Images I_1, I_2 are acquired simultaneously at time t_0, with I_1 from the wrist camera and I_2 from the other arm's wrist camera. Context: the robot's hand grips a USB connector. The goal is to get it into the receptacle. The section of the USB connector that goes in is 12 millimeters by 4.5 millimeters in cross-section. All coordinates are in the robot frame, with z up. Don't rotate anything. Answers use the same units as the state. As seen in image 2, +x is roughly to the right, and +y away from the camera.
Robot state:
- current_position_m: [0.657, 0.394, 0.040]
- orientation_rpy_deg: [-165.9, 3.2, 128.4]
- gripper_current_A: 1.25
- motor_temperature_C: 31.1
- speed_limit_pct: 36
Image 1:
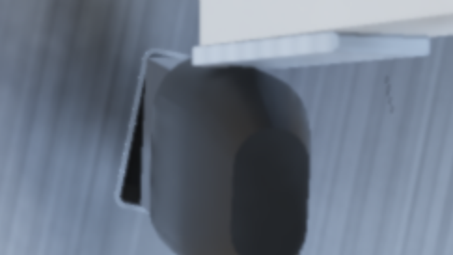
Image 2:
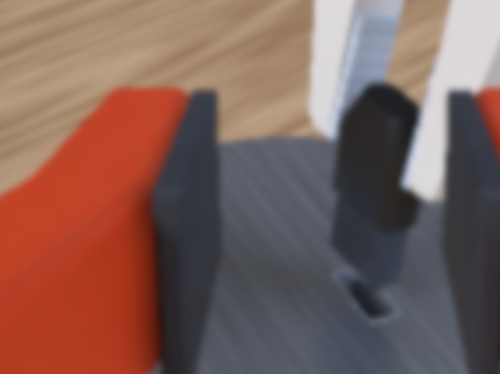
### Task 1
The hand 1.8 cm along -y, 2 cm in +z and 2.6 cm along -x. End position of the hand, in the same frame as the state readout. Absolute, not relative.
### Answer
[0.631, 0.376, 0.060]
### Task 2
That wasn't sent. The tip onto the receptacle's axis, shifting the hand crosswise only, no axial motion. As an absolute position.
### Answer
[0.658, 0.394, 0.040]
